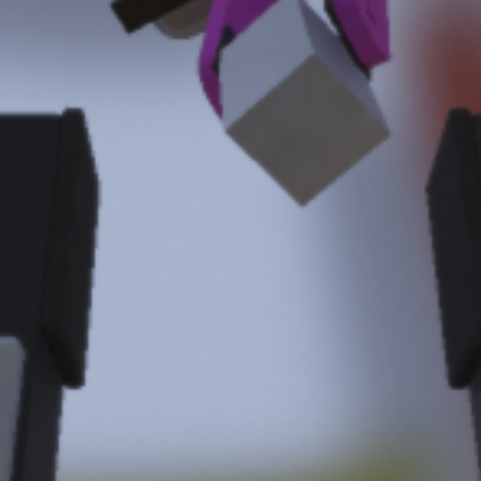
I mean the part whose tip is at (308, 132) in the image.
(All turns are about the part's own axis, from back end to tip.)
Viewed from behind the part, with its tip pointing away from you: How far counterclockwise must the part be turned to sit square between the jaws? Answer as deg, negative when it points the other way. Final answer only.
12
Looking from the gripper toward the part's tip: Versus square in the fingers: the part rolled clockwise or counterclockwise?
clockwise
